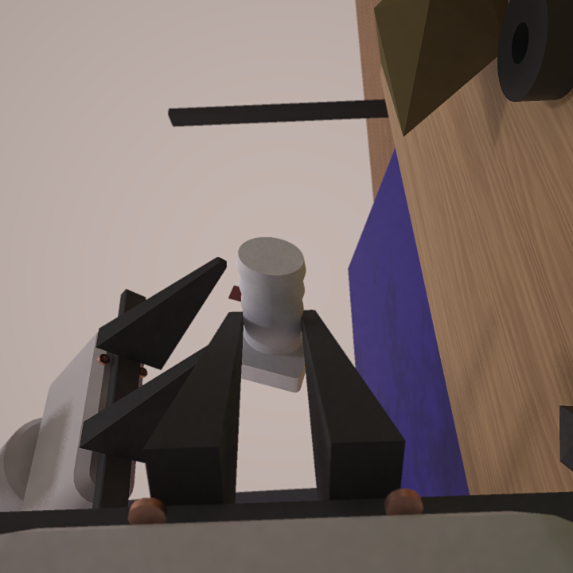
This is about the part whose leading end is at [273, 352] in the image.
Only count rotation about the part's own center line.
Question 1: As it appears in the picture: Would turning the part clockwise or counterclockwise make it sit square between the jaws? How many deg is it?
counterclockwise, 18.1°
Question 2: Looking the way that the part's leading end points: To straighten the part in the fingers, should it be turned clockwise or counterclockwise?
counterclockwise
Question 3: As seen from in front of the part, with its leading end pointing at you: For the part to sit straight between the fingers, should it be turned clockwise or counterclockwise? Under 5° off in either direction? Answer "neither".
clockwise
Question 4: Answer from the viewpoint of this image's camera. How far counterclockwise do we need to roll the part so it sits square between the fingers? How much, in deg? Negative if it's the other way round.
18.1
